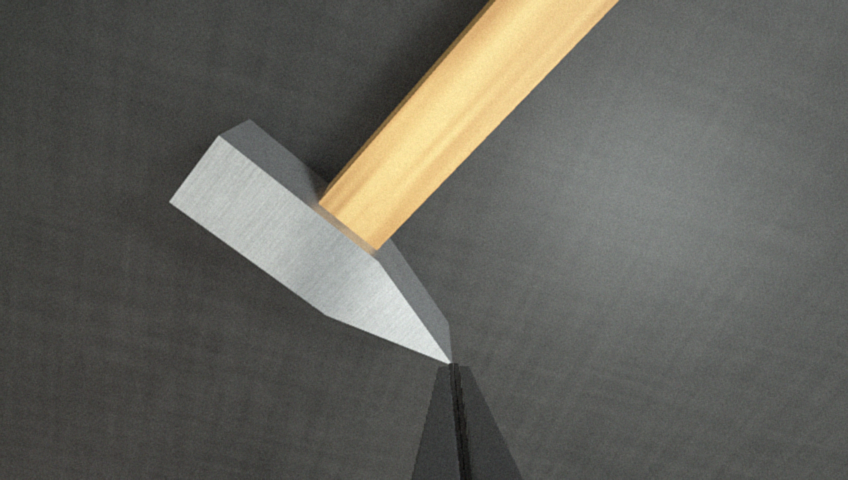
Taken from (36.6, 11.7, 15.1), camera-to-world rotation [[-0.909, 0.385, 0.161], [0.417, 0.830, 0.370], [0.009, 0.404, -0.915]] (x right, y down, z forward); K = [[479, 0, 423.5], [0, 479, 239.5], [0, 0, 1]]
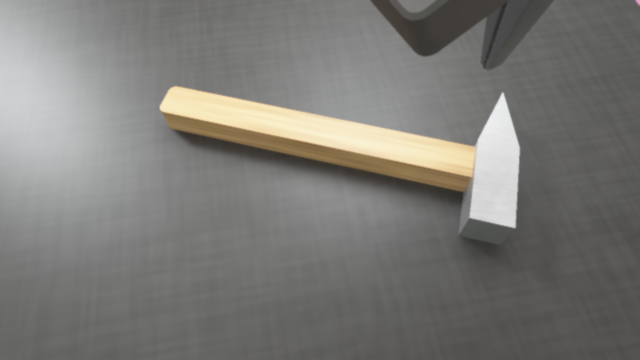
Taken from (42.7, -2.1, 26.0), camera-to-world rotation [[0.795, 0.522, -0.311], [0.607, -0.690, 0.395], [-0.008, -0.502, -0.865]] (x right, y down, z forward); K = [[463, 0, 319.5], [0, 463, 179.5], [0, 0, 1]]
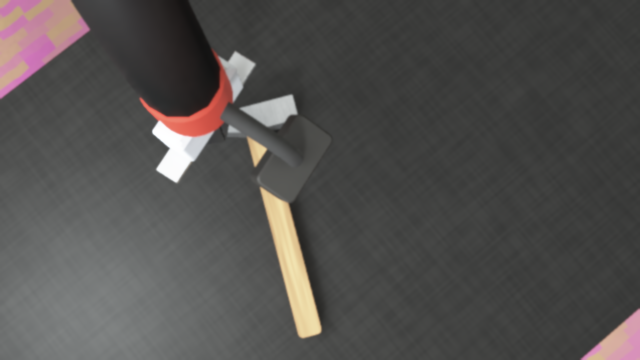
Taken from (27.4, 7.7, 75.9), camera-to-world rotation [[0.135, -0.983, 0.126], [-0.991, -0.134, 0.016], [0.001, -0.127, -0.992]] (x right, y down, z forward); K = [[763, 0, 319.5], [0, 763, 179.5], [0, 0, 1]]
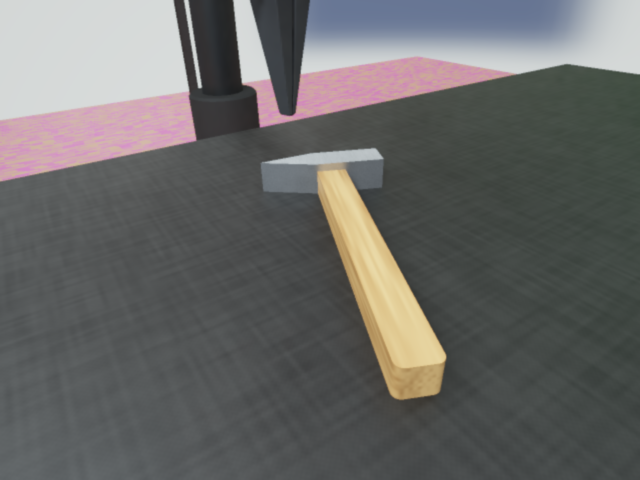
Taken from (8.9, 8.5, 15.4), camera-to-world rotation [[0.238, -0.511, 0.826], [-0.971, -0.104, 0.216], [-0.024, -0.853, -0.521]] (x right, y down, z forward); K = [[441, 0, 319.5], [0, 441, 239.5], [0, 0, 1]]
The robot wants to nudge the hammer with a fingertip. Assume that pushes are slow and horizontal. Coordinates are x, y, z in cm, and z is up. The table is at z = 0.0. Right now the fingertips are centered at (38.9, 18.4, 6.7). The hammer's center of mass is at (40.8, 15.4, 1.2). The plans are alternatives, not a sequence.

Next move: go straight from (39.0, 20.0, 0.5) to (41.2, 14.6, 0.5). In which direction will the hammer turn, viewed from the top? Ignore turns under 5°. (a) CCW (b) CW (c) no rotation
c

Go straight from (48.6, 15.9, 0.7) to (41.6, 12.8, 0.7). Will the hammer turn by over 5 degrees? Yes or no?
Yes

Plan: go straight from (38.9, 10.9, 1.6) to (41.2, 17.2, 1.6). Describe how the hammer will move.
It slides, and turns clockwise by about 20° (seen from above).

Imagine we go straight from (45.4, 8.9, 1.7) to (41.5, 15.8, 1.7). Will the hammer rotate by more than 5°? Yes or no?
Yes

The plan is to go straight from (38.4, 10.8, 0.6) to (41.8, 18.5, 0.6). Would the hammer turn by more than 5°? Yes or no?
Yes

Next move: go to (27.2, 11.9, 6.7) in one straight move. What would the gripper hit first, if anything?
Nothing

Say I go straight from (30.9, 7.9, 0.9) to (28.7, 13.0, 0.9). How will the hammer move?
It slides, and turns clockwise by about 15° (seen from above).

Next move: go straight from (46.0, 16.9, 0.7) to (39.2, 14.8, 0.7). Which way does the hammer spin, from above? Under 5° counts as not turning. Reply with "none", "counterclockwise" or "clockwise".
none

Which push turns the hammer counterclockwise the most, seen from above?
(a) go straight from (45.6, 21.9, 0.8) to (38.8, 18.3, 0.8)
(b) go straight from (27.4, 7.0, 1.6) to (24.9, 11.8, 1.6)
(a)

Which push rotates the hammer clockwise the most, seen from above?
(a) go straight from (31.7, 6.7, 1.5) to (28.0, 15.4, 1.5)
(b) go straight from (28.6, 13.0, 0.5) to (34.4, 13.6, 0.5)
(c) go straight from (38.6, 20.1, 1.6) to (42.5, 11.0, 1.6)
(a)

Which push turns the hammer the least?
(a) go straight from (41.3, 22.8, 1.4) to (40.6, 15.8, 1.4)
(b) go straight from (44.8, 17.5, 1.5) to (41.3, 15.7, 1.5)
(b)
